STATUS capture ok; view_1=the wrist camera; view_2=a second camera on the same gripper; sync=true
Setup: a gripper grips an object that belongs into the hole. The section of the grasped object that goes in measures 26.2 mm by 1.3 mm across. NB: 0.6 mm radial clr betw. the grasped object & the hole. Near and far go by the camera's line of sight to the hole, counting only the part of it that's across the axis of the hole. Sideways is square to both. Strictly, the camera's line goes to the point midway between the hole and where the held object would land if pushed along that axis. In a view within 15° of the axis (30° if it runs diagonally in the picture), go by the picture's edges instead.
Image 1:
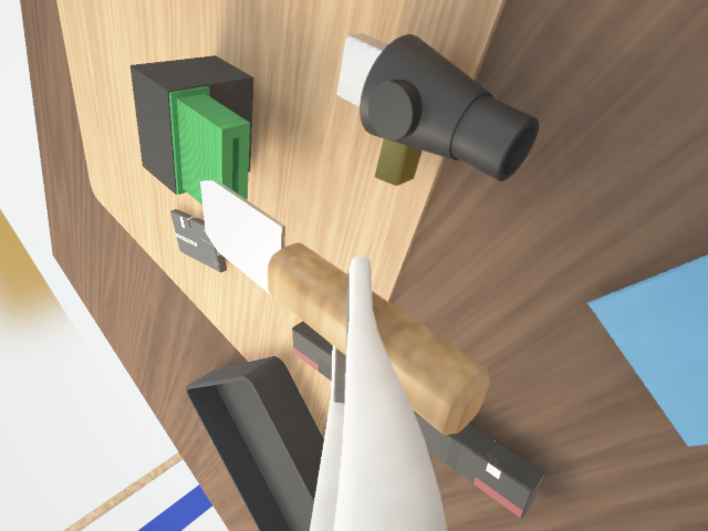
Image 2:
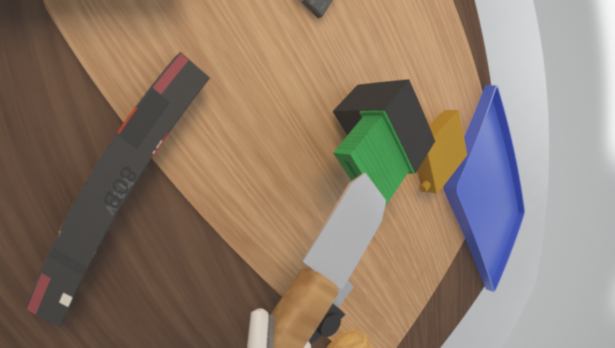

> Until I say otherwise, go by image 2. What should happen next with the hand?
Swing the object's tail end 6° left and 3° towards the camera, pivoting on its tip. Move the object 6.8 mm left and 15.3 mm away from the camera. Then slide it straight in.

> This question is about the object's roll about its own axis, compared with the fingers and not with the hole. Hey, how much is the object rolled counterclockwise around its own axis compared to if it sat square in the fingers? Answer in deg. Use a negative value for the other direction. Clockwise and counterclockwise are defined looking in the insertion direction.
0
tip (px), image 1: [203, 207]
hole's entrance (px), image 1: [235, 174]
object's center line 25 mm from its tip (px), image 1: [248, 240]
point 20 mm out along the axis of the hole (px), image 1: [272, 202]
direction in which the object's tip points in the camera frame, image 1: [-0.70, -0.47, 0.54]
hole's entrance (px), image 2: [359, 182]
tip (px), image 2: [375, 187]
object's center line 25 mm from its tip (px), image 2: [345, 239]
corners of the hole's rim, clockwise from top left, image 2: [343, 160], [347, 160], [373, 202], [369, 201]
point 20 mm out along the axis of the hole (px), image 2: [334, 215]
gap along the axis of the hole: 4.7 mm
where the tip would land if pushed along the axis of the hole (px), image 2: [381, 178]
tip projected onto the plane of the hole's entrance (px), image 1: [195, 200]

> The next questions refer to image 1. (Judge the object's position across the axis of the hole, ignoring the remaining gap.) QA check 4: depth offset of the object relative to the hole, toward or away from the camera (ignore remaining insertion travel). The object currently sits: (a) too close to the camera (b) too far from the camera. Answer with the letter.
a

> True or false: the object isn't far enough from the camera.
True

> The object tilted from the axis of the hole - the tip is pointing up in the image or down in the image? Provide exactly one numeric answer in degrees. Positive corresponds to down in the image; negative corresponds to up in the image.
3
